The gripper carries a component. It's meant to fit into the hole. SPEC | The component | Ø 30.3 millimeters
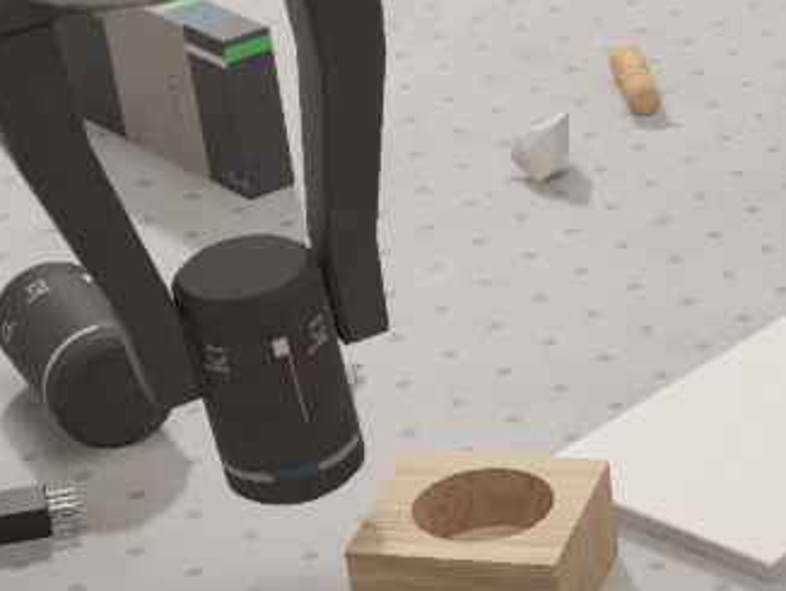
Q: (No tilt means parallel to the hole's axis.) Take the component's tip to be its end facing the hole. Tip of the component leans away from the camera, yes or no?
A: Yes

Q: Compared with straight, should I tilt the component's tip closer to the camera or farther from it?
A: Closer to the camera.

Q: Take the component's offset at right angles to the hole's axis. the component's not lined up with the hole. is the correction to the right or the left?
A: to the right

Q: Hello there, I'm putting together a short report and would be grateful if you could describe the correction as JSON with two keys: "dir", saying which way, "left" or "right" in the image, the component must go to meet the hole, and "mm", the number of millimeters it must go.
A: {"dir": "right", "mm": 38}

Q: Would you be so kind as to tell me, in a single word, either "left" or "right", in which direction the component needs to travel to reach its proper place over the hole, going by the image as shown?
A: right

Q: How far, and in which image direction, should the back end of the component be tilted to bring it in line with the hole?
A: 4° to the right

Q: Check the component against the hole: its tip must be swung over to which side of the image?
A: Left

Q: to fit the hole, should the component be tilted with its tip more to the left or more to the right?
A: left
